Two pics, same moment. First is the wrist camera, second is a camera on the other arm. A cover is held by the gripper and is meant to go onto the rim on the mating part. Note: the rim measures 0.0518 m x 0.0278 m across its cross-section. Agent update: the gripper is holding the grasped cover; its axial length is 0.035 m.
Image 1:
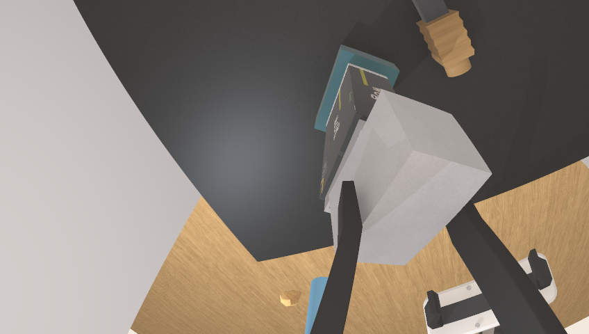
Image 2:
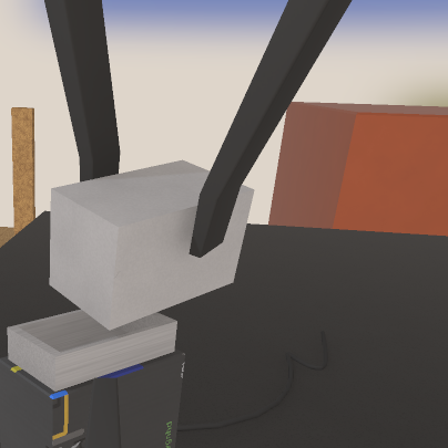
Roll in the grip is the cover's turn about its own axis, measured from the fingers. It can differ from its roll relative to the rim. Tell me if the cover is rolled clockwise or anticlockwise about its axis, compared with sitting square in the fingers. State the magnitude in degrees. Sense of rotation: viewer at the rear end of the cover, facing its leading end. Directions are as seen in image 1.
15.5° clockwise
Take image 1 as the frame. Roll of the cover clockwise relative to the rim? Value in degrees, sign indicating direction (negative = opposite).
0.6
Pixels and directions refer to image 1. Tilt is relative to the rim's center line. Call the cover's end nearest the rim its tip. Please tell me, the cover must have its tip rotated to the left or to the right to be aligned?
To the right.
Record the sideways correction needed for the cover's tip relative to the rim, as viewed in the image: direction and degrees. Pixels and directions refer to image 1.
Right, 5.0°
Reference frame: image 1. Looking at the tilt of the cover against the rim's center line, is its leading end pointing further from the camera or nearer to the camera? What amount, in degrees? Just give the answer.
10.4° nearer
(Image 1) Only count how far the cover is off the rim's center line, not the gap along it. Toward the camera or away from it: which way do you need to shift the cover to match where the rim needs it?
Away
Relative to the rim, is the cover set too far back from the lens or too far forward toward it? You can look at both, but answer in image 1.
Too far forward toward the lens, 19.2 mm.
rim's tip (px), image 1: (366, 182)
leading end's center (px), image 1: (387, 157)
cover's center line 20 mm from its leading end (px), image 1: (399, 191)
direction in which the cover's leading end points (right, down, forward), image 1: [0.00, -0.68, 0.73]
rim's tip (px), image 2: (94, 324)
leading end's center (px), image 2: (143, 284)
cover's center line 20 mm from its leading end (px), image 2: (149, 232)
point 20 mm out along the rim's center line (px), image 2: (96, 267)
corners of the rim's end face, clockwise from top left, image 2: (7, 327), (124, 298), (177, 321), (55, 356)
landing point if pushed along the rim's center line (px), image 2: (141, 310)
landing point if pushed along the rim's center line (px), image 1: (384, 145)
